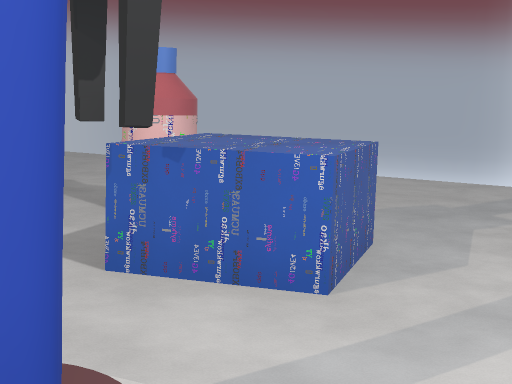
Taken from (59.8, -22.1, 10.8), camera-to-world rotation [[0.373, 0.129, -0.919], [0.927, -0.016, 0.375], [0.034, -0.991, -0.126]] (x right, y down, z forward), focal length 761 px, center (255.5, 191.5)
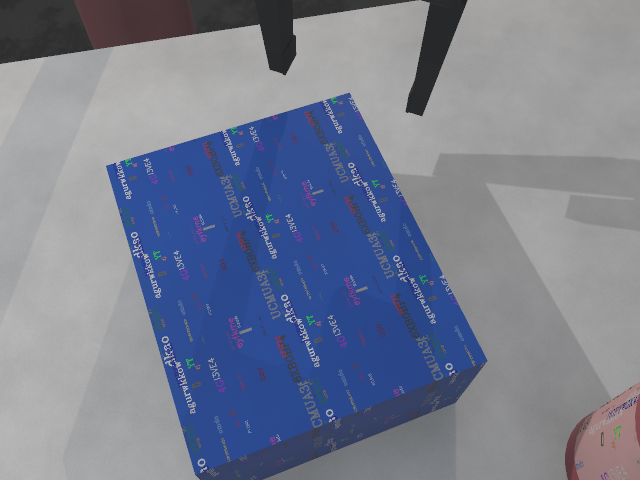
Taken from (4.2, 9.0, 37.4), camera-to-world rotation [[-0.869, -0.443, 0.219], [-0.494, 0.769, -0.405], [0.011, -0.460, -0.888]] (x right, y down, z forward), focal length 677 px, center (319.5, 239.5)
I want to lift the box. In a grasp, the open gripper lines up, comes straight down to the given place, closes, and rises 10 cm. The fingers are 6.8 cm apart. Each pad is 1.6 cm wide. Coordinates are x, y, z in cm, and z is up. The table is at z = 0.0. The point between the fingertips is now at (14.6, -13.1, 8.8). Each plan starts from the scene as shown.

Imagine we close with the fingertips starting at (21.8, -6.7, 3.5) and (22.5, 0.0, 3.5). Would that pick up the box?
No.

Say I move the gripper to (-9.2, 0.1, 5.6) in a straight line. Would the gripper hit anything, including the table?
Yes.

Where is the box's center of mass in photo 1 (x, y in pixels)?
(255, 199)

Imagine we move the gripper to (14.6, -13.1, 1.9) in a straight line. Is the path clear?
Yes.

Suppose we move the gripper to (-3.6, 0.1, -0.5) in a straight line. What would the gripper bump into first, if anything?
The box
